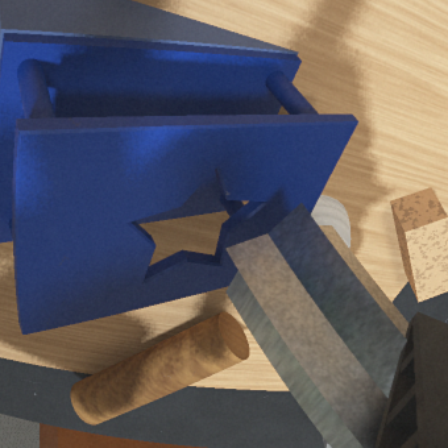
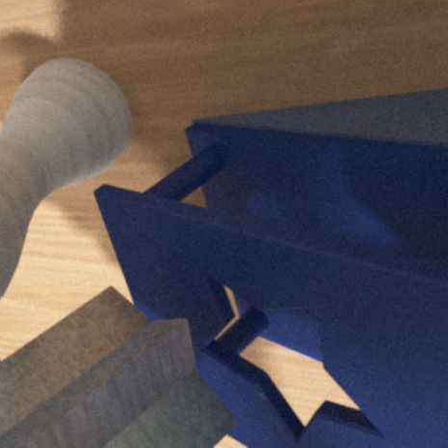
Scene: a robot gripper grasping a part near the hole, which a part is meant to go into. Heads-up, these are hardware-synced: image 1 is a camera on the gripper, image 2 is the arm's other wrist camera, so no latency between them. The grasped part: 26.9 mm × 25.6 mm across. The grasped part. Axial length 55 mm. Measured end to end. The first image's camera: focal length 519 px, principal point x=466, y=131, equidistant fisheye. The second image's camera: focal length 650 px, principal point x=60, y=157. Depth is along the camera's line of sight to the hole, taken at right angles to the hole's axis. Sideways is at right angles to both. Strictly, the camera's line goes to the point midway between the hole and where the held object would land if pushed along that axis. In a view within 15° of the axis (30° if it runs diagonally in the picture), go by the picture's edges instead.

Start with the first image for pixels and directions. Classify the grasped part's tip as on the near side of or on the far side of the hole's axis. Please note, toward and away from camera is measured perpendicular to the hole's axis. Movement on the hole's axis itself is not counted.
far side
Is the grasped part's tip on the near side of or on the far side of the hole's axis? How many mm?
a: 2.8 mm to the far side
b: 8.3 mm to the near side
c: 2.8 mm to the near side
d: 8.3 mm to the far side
d
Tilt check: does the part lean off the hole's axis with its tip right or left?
right
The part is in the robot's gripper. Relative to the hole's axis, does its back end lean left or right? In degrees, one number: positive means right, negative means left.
-2
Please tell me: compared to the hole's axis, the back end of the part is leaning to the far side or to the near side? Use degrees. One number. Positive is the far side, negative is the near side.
3
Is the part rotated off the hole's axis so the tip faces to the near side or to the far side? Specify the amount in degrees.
3 deg to the near side
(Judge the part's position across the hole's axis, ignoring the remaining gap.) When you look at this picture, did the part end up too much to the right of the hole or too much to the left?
right
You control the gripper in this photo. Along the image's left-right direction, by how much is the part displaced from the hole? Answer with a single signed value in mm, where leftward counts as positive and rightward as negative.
-11.1 mm
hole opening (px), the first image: x=197, y=231
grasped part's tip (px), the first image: x=275, y=250
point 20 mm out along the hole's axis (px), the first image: x=248, y=312
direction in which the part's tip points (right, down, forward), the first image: [-0.65, -0.66, 0.38]
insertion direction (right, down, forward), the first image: [-0.68, -0.61, 0.40]
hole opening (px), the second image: x=272, y=361
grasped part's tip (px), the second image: x=164, y=362
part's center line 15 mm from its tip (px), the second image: x=91, y=421
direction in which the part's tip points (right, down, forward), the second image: [0.77, -0.42, 0.48]
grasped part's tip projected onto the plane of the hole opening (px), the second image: x=200, y=329
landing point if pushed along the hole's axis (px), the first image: x=254, y=220
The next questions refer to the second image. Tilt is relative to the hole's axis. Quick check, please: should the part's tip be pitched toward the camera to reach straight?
Yes
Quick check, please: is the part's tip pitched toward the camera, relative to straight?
No
